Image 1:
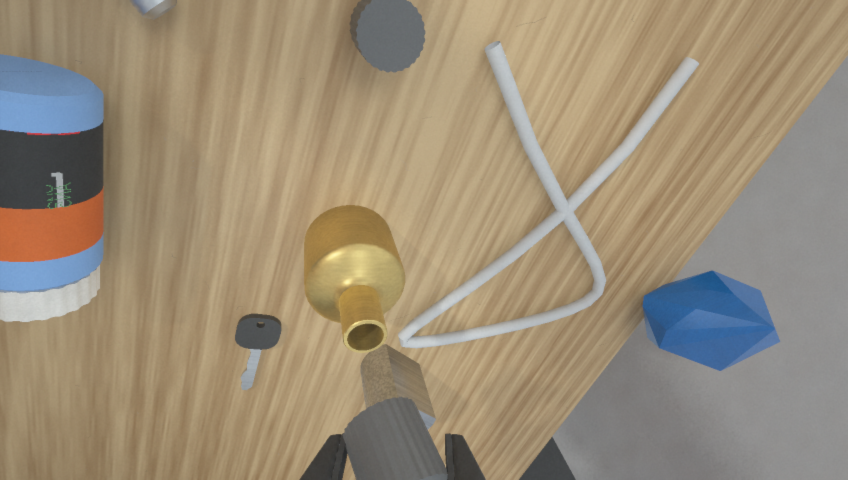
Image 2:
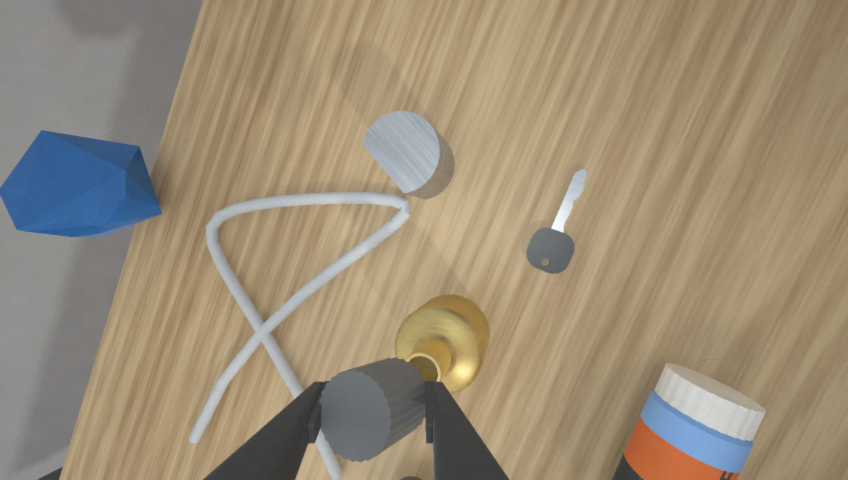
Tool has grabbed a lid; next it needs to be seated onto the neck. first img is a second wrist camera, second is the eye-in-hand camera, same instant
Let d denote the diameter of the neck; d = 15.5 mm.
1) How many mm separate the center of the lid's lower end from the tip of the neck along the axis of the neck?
31 mm
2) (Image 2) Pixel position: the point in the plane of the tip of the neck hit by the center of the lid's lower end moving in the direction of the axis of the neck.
(421, 363)
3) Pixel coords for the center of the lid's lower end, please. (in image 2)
(395, 395)
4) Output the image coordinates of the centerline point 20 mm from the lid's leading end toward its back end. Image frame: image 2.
(357, 413)
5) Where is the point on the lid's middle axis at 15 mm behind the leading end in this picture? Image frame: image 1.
(400, 472)
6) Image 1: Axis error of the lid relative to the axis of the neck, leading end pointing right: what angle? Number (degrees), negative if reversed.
-11
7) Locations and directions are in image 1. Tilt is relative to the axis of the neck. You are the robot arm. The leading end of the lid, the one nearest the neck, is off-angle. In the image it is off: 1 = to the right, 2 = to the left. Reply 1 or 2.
2
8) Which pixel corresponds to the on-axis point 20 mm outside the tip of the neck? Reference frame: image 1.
(374, 384)
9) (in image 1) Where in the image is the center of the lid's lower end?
(380, 421)
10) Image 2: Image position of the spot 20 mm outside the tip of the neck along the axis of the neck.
(406, 393)
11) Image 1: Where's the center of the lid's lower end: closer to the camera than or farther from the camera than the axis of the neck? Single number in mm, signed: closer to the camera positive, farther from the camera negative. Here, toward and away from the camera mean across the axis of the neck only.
-4
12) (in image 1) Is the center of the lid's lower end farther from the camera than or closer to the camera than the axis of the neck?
Farther
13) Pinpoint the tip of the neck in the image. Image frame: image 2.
(421, 372)
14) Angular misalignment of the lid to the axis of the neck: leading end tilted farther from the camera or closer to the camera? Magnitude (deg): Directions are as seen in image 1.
Closer, 8°
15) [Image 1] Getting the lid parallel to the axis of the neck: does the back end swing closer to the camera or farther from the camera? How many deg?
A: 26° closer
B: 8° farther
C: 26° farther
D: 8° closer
D
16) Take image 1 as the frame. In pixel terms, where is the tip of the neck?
(365, 337)
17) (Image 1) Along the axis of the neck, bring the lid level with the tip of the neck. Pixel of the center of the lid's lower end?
(366, 344)
